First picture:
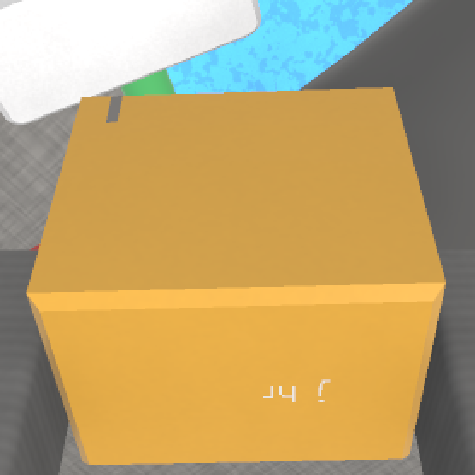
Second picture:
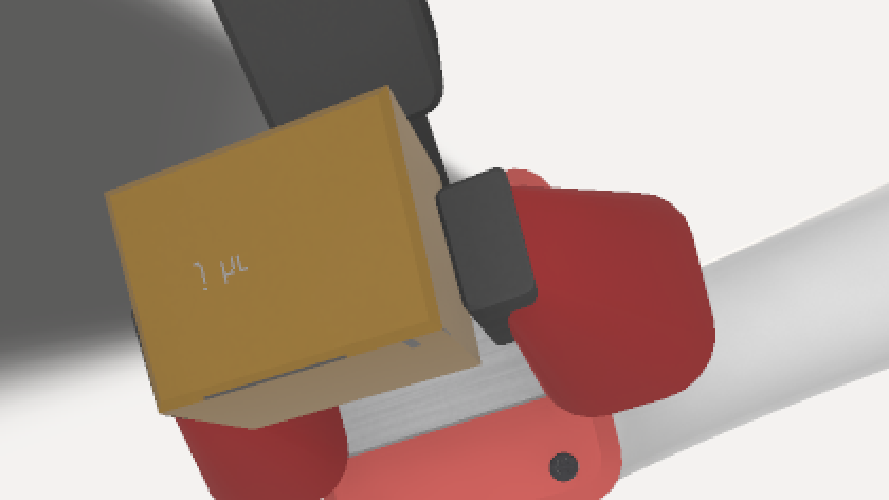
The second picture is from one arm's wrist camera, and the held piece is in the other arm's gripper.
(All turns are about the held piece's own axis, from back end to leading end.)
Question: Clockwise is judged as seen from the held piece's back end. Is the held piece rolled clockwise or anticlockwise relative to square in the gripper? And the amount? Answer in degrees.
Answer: Anticlockwise, 2 degrees

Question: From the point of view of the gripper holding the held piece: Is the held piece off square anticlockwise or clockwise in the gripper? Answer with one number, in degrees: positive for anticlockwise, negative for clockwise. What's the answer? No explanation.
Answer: 2

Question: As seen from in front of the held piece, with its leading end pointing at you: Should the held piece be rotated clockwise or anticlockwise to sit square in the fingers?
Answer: Anticlockwise

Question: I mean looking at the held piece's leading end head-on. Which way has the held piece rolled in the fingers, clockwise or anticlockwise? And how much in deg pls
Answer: Clockwise, 2 degrees
